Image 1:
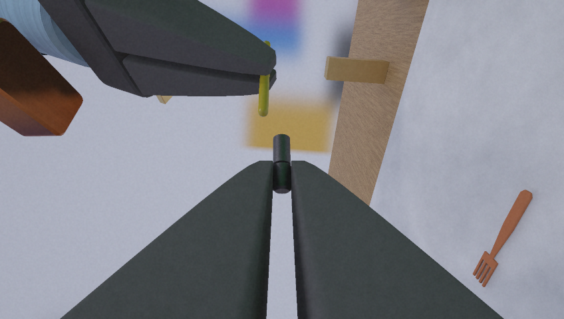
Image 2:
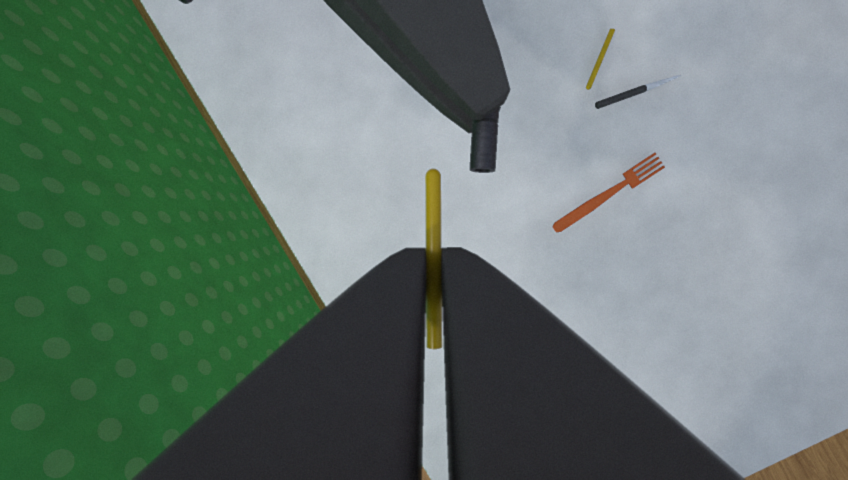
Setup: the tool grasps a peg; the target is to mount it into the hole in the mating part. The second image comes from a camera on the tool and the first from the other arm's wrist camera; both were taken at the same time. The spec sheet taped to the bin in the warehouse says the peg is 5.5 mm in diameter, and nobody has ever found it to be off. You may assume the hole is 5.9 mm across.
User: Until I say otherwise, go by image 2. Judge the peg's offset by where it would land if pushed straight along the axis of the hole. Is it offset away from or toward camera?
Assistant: Toward

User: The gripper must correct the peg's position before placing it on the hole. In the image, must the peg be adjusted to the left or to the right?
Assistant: To the right

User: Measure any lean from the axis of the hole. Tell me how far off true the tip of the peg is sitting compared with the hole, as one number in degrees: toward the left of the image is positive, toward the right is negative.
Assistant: 4°
